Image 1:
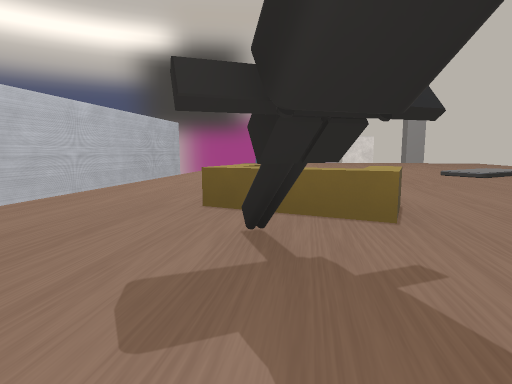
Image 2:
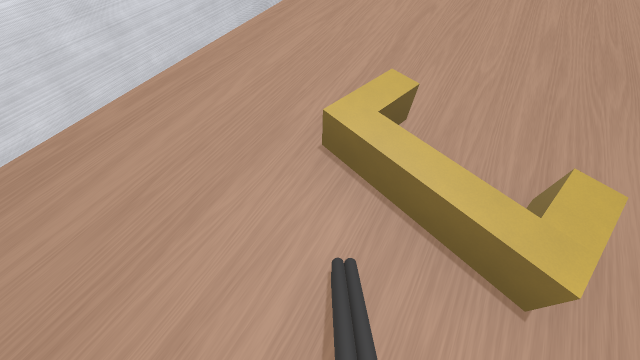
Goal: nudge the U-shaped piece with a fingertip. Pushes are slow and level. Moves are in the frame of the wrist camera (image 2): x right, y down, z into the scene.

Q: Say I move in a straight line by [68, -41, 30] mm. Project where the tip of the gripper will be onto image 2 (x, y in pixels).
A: [455, 184]

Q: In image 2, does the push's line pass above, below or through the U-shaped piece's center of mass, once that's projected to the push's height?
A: Below it

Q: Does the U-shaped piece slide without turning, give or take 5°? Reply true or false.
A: false

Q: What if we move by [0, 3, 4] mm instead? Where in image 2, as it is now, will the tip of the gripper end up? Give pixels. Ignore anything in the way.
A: [342, 274]

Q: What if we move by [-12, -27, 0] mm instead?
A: [317, 215]
